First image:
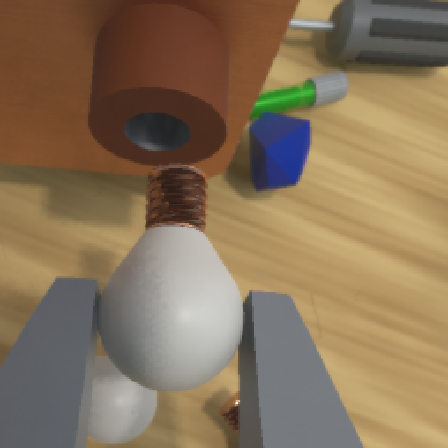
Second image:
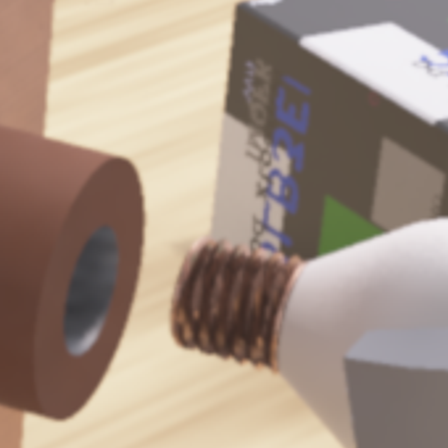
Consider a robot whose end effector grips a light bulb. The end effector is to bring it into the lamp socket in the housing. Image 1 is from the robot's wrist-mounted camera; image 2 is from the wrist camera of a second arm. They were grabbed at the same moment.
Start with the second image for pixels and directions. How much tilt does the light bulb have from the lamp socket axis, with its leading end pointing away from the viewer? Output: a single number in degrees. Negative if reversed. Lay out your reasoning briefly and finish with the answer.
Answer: Leading end at [190, 291]
10 mm back along its center line: [281, 315]
If it were straight, that would be at [281, 315]
The difference has a component of 0.2 px away from the viewer
At about 2.84 px/mm, that's 0.2 / 2.84 = 0.1 mm
Its rear end leans asin(0.1 / 10) = 1° that way, so its leading end points toward the viewer
=> -1
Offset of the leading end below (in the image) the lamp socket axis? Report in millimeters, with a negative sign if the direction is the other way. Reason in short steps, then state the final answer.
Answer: Leading end at [190, 291], lamp socket at [91, 290]
Gap along the axis ≈ 9.1 mm
Pushed straight in, it lands at [109, 268]
Its miss has a component of 25.7 px toward the top of the picture
Scale that way ≈ 10.01 px/mm
Offset = 25.7 / 10.01 = 2.6 mm
=> -2.6
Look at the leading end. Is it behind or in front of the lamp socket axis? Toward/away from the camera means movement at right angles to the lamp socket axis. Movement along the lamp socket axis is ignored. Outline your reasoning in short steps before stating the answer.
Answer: The second image: leading end at [190, 291], lamp socket at [91, 290]
The first image: leading end at [177, 177], lamp socket at [157, 133]
Let g be the gap along the axis, d the offset away from the second image's camera, and s the offset downward in the second image
s ≈ -2.6 mm
In the second image it looks 9.8 mm out along the axis: 0.94 g + 0.34 d = 9.8
In the first image it looks 4.5 mm across the axis (right is positive): 0.89 d - 0.45 s = 4.5
Solving: g = 9.1 mm, d = 3.7 mm
=> behind
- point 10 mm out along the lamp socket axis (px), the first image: [154, 180]
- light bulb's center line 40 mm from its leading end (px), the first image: [167, 386]
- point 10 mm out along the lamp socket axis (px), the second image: [181, 315]
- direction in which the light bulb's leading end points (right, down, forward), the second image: [-0.92, -0.30, 0.26]
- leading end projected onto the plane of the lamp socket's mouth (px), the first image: [180, 133]
